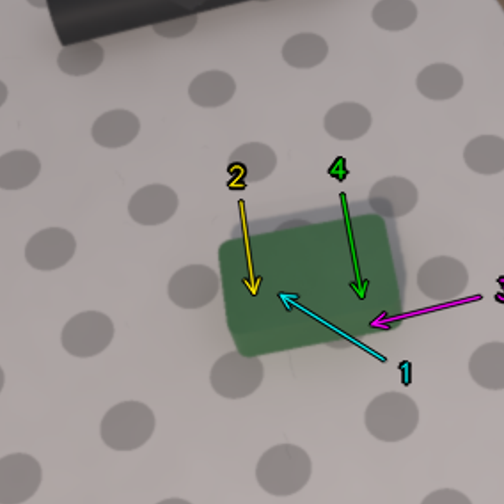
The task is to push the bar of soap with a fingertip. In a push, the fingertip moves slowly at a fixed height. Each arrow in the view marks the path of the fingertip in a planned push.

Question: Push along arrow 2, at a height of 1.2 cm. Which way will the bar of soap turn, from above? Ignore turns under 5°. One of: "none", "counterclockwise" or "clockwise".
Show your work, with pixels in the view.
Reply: The push goes from (241, 201) to (254, 293).
In the view, it goes mostly down.
The center of mass is at (311, 284).
The push's line passes left of the center of mass.
Pushing down, left of the center of mass, turns it counterclockwise.
Answer: counterclockwise
